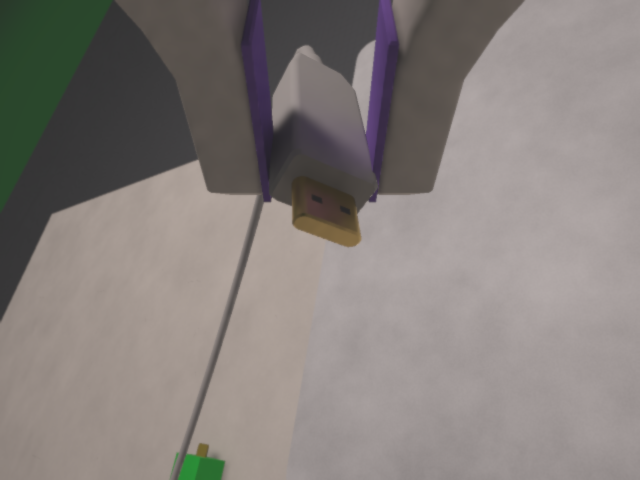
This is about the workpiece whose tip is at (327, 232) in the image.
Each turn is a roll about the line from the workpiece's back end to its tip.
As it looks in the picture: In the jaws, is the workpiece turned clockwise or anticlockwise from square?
Clockwise
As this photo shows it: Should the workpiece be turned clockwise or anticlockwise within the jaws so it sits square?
Anticlockwise
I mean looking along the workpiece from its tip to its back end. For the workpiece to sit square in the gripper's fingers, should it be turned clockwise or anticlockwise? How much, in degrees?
Anticlockwise, 28.9°
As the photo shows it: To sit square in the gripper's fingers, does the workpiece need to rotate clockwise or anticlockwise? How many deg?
Anticlockwise, 28.9°
